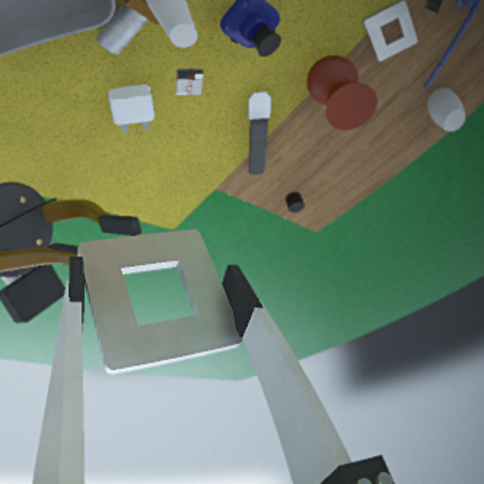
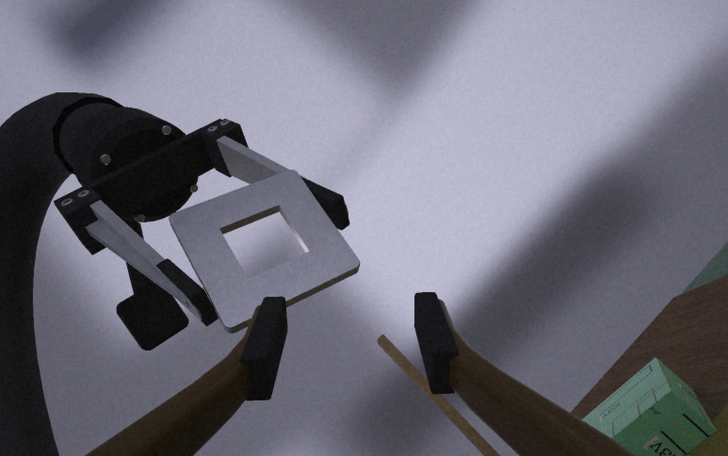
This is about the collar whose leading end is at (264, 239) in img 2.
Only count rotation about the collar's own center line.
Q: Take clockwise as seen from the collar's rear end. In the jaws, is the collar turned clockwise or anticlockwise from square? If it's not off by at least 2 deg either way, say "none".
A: anticlockwise
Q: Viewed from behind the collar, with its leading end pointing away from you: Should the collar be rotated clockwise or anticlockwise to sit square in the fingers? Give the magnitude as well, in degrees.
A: clockwise, 12 deg
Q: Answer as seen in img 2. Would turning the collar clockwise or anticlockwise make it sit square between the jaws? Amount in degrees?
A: anticlockwise, 12 deg
